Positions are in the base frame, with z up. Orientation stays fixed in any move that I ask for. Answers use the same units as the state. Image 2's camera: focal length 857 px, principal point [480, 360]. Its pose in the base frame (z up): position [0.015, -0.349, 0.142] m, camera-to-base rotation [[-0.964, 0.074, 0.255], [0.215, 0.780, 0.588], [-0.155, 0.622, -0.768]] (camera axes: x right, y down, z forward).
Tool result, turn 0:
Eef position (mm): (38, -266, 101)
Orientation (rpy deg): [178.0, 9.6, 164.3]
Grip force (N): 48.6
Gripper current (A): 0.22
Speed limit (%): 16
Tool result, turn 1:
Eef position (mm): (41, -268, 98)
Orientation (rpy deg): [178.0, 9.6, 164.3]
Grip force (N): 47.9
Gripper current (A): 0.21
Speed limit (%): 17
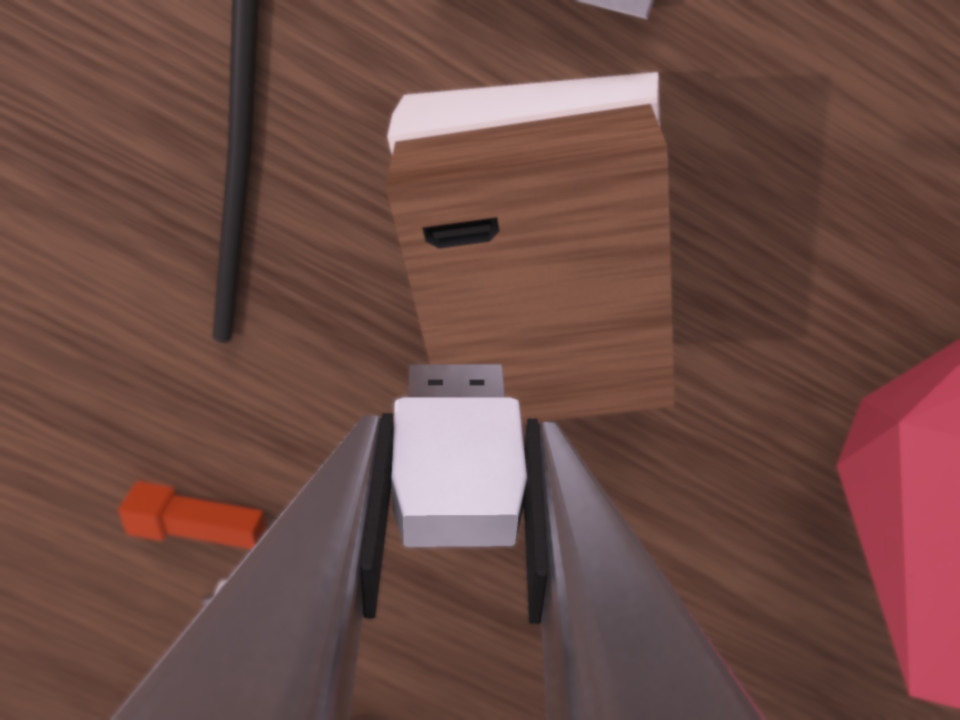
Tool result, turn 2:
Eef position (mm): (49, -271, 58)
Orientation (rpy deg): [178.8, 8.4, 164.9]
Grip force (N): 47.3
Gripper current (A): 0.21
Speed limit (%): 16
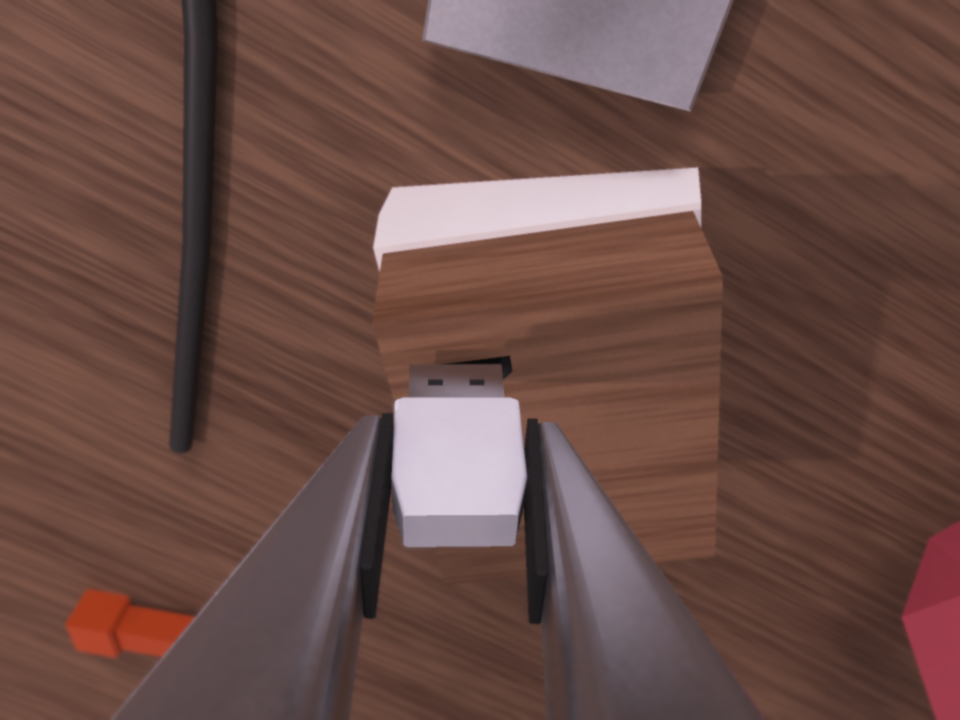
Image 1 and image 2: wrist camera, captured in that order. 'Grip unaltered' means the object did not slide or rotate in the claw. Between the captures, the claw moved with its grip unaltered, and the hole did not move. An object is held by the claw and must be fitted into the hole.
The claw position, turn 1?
(41, -268, 98)
